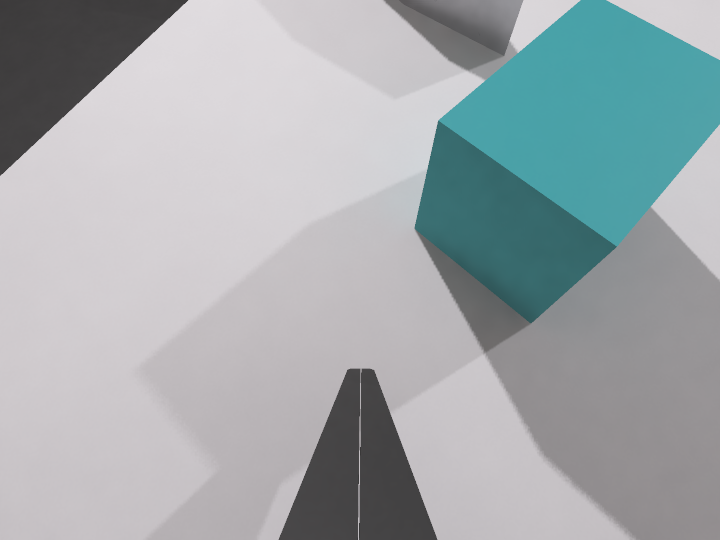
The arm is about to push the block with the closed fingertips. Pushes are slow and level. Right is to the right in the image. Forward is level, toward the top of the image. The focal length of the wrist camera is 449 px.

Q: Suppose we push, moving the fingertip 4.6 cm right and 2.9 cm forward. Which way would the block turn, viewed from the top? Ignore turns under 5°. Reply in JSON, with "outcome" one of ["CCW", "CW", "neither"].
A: {"outcome": "CCW"}

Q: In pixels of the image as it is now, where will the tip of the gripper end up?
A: (536, 262)

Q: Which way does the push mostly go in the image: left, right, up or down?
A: right

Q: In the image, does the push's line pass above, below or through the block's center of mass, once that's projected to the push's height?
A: Below it

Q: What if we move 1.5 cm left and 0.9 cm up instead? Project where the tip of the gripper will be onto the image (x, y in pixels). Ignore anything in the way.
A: (290, 366)

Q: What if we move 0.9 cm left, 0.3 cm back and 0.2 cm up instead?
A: (320, 385)

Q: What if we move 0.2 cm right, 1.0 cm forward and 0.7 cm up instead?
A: (371, 325)

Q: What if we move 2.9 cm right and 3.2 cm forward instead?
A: (470, 252)

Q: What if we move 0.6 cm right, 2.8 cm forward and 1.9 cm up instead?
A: (386, 232)
